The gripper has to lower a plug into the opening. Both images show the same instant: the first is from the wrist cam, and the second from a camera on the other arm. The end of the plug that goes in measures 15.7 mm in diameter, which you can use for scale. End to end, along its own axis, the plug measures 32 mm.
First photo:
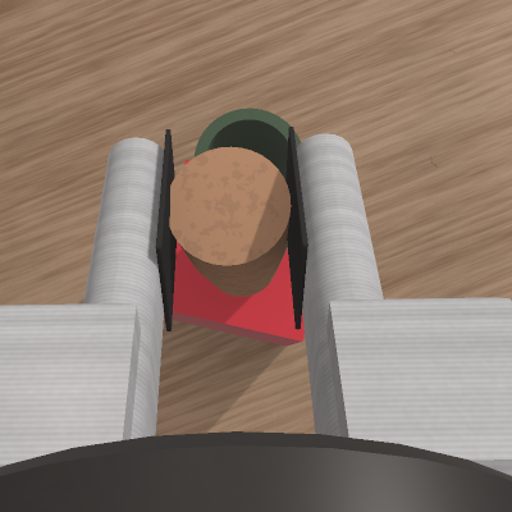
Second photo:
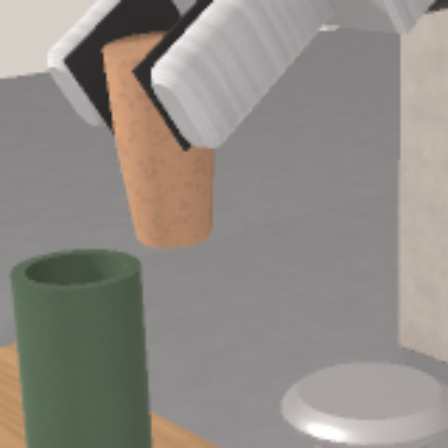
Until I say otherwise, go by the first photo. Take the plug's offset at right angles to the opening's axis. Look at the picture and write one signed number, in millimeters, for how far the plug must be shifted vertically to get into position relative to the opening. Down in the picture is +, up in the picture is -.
-18.9 mm
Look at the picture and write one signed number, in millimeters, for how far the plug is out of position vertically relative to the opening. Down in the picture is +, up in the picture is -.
+18.9 mm
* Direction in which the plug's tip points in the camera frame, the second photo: [0.06, 0.91, 0.41]
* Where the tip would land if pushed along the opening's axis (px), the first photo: (241, 263)
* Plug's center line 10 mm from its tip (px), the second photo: (168, 176)
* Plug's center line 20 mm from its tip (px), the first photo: (234, 229)
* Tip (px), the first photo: (241, 261)
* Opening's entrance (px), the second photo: (76, 268)
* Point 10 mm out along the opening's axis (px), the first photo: (250, 144)
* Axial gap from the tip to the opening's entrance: 1.8 mm
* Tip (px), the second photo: (174, 233)
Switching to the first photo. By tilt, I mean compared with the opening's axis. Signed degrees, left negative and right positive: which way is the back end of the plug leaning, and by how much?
-4°
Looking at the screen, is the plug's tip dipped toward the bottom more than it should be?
Yes
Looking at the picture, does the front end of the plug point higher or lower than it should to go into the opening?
lower
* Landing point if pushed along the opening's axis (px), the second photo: (174, 243)
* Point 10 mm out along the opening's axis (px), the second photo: (71, 206)
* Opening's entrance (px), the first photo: (249, 161)
